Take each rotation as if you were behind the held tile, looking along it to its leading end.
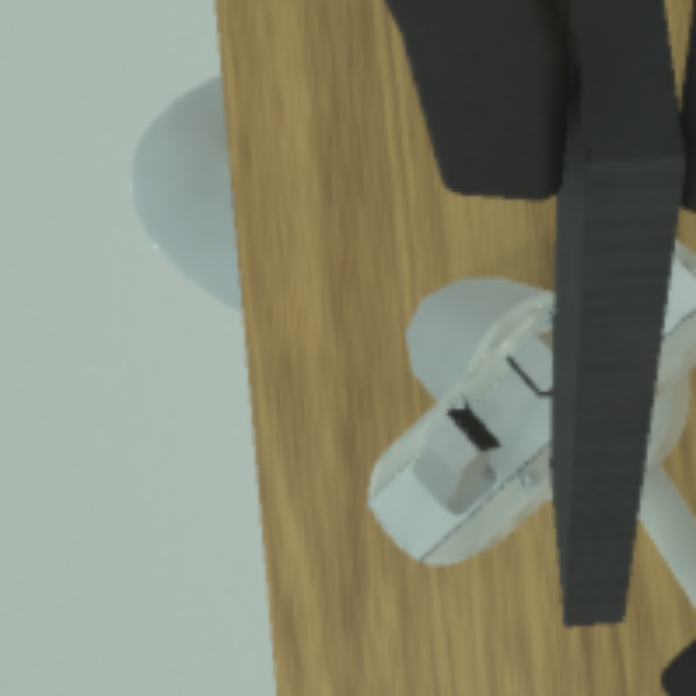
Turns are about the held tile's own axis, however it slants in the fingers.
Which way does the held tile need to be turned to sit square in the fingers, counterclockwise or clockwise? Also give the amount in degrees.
9° clockwise
